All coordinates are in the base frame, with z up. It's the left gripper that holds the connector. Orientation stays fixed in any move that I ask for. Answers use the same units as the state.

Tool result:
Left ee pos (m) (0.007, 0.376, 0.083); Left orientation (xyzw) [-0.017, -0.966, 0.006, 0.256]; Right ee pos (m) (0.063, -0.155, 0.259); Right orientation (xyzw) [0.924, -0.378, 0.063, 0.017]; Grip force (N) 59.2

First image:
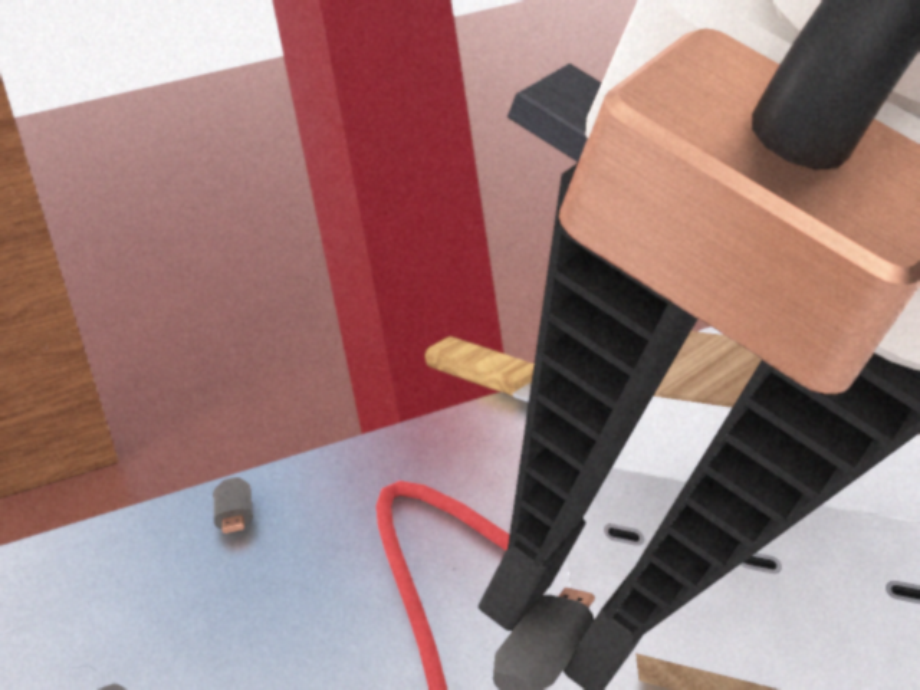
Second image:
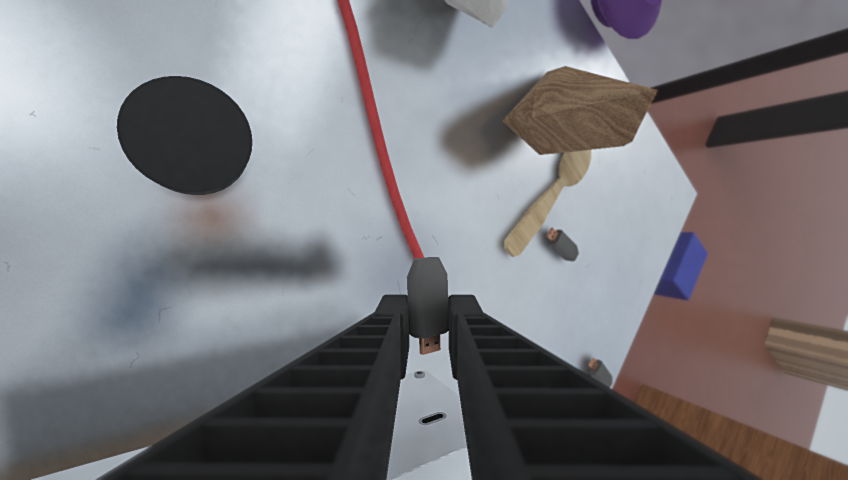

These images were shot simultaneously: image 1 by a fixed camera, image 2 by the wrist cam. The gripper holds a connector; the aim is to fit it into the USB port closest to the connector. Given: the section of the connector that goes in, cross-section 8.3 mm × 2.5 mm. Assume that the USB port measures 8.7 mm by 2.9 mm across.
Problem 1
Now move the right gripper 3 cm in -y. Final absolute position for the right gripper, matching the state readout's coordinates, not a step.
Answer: (0.063, -0.185, 0.259)
